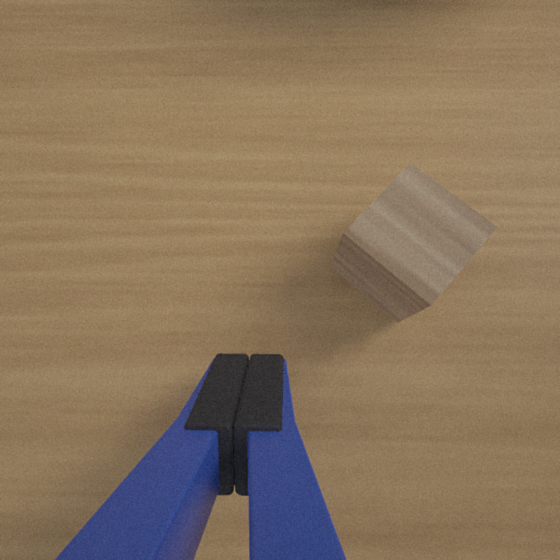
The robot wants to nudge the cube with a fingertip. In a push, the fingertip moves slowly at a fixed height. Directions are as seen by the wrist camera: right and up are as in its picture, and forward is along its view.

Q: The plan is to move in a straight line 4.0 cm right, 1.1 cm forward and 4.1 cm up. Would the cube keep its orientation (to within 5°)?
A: No.

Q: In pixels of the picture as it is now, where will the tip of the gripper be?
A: (381, 235)

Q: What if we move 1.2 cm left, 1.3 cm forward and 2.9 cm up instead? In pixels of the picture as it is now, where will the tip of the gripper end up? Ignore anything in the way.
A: (215, 277)
